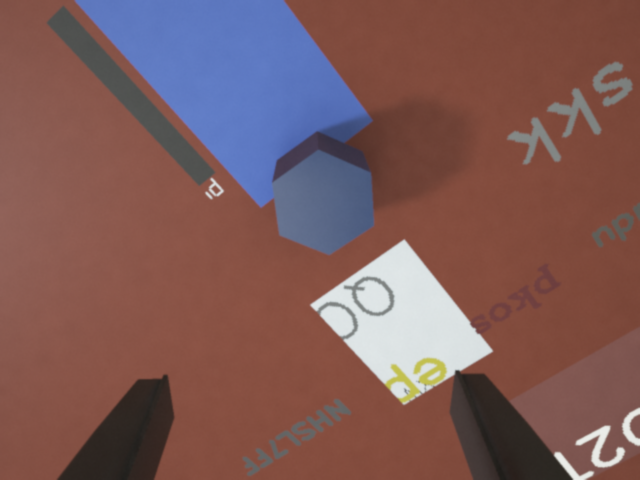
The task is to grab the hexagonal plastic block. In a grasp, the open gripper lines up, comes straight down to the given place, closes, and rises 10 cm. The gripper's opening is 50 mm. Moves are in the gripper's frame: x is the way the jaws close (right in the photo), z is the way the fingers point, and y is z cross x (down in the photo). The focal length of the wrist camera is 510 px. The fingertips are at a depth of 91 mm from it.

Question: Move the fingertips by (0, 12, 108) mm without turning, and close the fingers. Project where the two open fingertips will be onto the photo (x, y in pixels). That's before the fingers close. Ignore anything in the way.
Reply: (244, 225) and (376, 224)

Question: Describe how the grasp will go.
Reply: It's held firmly, and lifts cleanly.

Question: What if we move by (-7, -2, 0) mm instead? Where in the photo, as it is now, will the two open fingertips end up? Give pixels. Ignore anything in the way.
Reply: (129, 386) and (413, 381)

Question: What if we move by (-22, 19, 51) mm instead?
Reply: (144, 327) and (320, 324)

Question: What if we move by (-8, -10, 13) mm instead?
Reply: (138, 310) and (396, 306)

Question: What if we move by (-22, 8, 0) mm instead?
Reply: (58, 431) and (331, 426)
